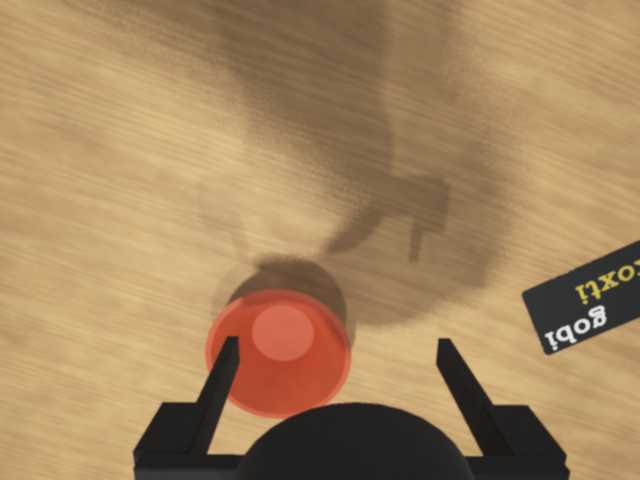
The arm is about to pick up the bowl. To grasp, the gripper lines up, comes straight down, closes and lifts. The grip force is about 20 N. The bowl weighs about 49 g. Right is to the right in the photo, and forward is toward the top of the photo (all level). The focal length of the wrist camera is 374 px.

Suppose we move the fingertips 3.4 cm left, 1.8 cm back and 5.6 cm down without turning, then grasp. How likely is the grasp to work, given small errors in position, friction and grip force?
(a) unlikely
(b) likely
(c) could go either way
b

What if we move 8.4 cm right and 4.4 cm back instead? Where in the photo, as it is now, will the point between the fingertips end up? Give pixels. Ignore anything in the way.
[500, 425]

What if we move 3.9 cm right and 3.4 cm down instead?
[403, 316]
